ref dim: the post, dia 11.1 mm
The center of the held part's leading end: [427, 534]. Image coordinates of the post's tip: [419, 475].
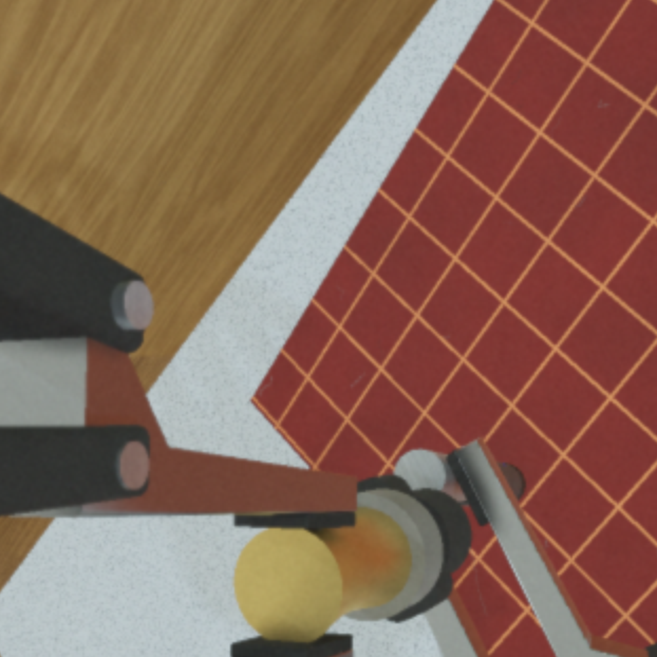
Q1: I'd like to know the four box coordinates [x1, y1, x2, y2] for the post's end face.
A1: [393, 449, 445, 502]
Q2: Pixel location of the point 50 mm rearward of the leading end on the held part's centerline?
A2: [329, 570]
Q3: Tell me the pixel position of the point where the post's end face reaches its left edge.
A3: [393, 475]
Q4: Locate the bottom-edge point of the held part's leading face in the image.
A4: [428, 579]
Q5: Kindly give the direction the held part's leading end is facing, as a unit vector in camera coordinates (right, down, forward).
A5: [0.37, -0.04, 0.93]
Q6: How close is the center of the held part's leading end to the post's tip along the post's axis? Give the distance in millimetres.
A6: Hard to tell when looking along the axis: probably 0 to 13 mm. A side view would help.
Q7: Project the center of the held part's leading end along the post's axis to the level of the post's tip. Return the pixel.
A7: [433, 533]
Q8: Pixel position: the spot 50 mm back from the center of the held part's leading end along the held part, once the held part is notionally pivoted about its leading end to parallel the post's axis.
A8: [354, 544]
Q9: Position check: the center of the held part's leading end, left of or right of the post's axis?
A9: Right
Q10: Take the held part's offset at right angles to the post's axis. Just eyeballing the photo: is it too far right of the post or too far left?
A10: It's too far right.
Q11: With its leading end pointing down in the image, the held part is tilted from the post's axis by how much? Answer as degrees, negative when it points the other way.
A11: -5
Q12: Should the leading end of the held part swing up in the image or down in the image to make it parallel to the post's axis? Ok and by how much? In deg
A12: Down, 5 deg
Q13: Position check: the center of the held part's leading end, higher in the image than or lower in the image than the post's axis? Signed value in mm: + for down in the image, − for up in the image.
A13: 12.0
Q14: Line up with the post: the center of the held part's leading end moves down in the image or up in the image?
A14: Up
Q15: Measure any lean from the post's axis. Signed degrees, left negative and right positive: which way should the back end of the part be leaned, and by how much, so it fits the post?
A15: +5°
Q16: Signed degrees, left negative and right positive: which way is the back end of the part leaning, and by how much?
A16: -5°
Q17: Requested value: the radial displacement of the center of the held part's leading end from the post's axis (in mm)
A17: 12.3 mm
